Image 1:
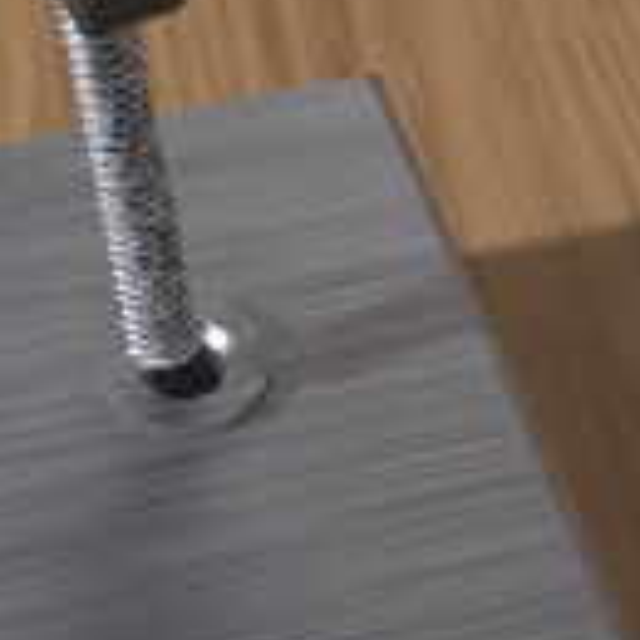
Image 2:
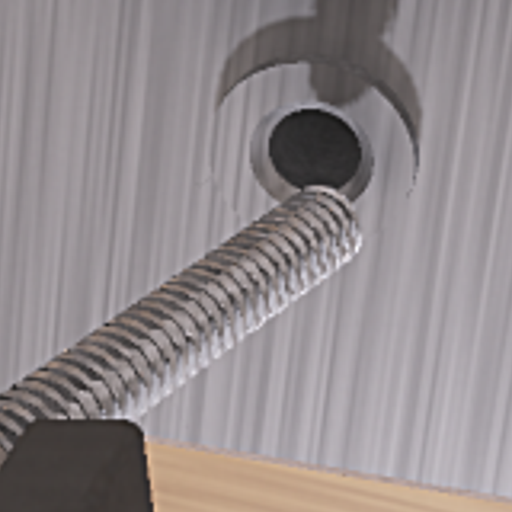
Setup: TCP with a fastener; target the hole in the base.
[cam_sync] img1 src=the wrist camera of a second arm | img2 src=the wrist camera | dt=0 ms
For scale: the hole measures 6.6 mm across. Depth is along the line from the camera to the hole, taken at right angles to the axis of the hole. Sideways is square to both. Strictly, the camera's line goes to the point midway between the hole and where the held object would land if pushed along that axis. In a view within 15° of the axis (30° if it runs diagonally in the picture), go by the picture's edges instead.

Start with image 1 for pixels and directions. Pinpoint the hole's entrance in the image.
x=186, y=360
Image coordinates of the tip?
x=166, y=350
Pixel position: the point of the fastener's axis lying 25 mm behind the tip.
x=110, y=78
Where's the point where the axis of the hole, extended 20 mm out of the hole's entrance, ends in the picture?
x=176, y=201
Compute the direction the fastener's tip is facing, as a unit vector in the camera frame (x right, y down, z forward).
[0.18, 0.88, 0.44]
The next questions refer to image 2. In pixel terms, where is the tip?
x=328, y=222
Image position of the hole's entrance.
x=311, y=157
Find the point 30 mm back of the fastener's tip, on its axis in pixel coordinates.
x=37, y=429
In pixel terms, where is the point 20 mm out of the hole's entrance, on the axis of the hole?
x=240, y=291
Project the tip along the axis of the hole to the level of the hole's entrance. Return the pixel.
x=344, y=190
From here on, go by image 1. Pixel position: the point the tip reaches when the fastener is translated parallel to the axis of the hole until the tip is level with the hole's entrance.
x=169, y=388
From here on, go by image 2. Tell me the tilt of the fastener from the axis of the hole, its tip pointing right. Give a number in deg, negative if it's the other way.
18.9
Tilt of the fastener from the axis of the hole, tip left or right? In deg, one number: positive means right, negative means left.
18.9
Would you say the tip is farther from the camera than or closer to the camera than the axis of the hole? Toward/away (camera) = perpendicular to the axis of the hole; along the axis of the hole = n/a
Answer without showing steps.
farther
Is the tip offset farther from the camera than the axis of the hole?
yes
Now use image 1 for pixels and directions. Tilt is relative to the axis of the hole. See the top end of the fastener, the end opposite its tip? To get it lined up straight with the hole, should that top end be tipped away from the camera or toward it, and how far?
Toward the camera, 20.1 degrees.
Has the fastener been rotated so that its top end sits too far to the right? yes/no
no
